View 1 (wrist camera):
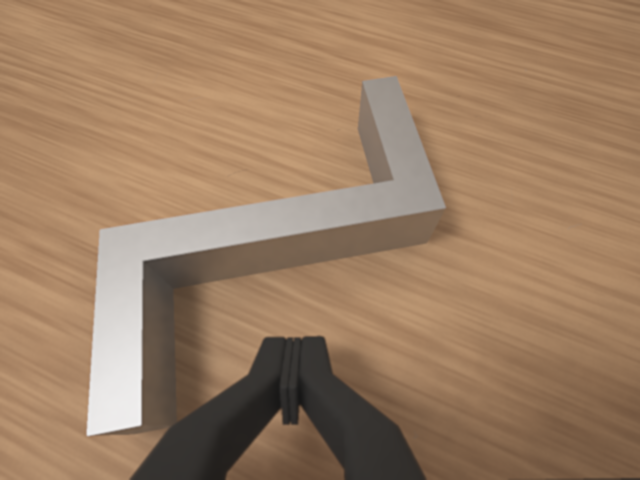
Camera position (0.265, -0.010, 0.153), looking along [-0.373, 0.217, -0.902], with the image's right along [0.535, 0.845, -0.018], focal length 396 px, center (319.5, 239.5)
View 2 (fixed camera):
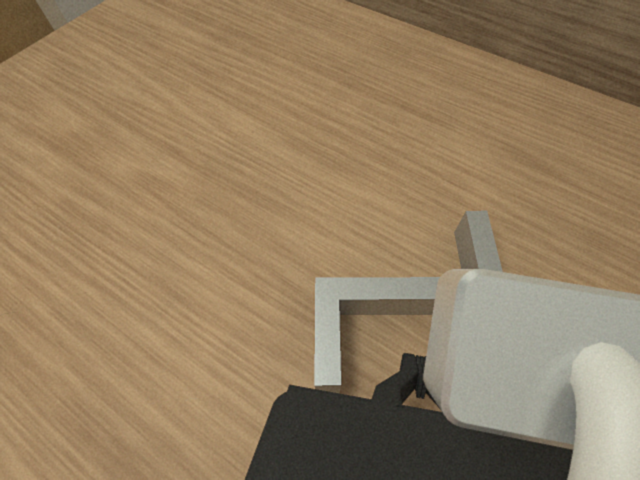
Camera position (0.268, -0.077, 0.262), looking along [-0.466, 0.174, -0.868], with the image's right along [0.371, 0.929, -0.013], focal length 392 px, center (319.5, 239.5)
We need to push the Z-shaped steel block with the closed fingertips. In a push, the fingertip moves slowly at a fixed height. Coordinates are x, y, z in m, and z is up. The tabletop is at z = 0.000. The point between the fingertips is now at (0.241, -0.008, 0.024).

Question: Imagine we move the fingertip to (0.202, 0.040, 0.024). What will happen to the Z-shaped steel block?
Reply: It slides, and turns counterclockwise by about 10° (seen from above).

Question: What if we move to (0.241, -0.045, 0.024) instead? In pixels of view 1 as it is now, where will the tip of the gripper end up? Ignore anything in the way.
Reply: (187, 422)
